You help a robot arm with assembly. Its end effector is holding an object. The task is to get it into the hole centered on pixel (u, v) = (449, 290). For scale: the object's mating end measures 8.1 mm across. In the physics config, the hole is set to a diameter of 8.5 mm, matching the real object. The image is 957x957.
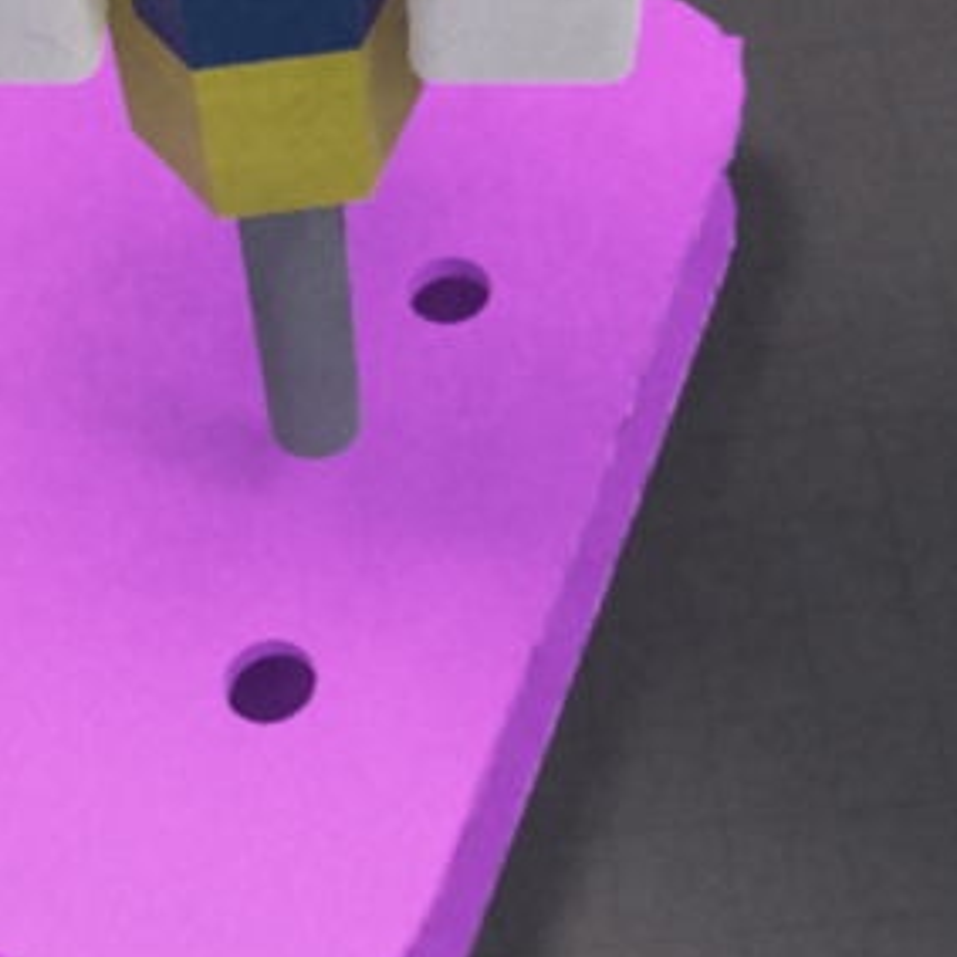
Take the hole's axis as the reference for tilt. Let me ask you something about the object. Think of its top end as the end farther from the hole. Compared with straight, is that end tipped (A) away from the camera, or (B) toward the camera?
B
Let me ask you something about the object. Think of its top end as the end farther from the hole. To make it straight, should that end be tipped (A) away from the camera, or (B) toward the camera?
A
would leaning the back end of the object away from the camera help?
yes
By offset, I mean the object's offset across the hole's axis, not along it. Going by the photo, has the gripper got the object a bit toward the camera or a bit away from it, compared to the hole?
A bit toward the camera, 21.5 mm.
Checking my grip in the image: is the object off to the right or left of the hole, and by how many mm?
Left, 14.5 mm
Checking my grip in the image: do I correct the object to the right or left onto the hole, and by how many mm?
Right, 14.5 mm
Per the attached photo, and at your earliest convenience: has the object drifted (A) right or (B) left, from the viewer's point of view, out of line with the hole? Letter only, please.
B
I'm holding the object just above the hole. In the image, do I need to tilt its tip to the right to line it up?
Yes
